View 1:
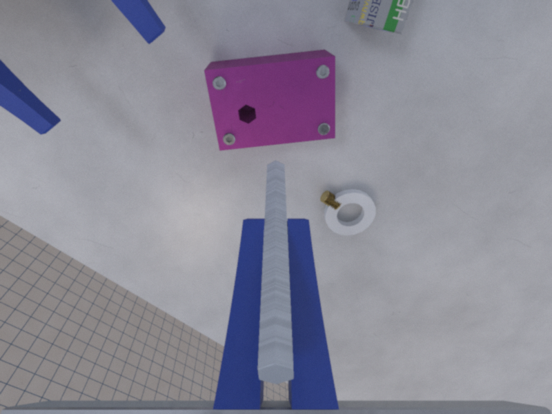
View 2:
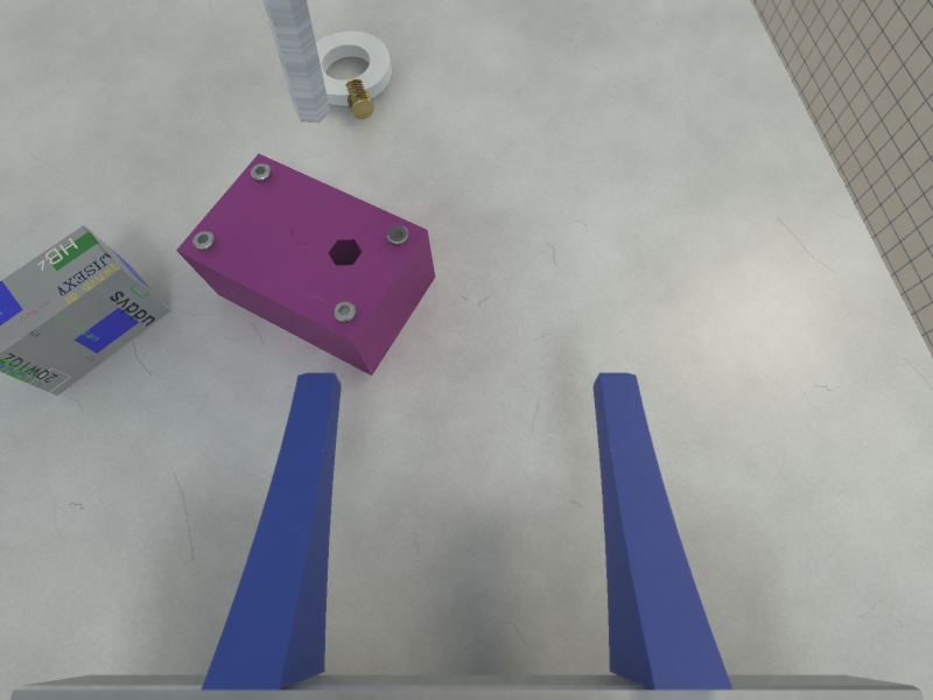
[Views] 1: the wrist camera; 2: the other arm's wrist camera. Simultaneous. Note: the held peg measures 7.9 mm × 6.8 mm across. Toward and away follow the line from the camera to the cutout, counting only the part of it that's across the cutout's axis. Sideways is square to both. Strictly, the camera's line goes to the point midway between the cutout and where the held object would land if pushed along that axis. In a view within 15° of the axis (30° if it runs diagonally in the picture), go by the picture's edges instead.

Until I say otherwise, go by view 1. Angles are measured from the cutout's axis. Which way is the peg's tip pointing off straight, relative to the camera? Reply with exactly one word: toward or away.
toward

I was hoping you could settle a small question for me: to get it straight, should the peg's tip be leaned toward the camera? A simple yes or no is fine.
No

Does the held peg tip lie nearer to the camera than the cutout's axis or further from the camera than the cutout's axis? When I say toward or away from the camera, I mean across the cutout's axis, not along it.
Further

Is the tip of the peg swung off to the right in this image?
Yes.

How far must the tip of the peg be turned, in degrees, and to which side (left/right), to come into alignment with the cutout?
3 degrees, left
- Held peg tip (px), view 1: (275, 168)
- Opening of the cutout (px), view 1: (247, 114)
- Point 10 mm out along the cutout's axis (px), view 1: (246, 120)
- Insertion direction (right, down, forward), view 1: [-0.05, -0.52, 0.85]
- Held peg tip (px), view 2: (312, 111)
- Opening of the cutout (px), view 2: (345, 252)
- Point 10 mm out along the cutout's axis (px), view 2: (335, 229)
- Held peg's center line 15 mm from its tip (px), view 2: (297, 49)
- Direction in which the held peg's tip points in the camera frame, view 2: [-0.05, 0.40, 0.91]
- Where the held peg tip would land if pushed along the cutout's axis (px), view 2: (344, 196)
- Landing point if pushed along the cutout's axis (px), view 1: (272, 142)
